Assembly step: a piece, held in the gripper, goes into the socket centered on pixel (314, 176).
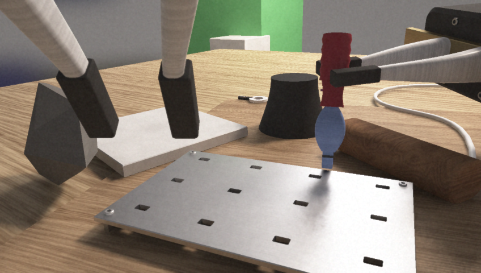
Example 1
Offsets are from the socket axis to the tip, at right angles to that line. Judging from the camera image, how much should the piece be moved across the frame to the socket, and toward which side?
6.9 mm toward the left
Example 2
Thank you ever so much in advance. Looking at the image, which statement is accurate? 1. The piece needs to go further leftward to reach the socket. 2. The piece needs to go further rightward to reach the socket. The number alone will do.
1
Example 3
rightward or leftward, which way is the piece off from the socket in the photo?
rightward
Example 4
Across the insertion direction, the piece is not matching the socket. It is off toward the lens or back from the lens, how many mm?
Back from the lens, 10.5 mm.
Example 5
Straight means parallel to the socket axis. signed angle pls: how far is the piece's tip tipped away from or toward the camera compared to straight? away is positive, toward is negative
-14°
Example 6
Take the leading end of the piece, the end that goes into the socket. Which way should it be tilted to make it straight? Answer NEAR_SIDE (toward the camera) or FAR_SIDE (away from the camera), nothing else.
FAR_SIDE
